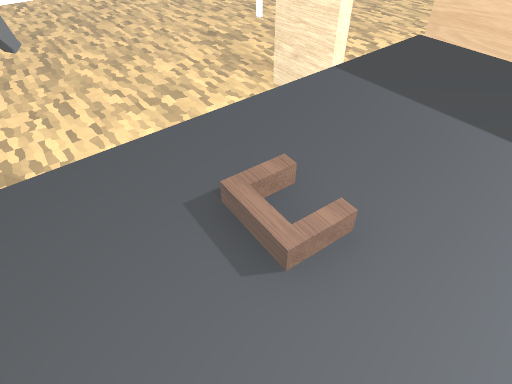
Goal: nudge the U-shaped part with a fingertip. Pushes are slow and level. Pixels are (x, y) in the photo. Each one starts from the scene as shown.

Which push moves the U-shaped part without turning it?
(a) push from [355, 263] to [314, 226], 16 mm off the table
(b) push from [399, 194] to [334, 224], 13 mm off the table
(a)

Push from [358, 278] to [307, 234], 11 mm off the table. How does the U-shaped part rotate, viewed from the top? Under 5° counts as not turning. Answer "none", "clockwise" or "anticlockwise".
none

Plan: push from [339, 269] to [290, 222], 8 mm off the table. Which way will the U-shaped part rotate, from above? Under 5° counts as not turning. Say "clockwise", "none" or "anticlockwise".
none
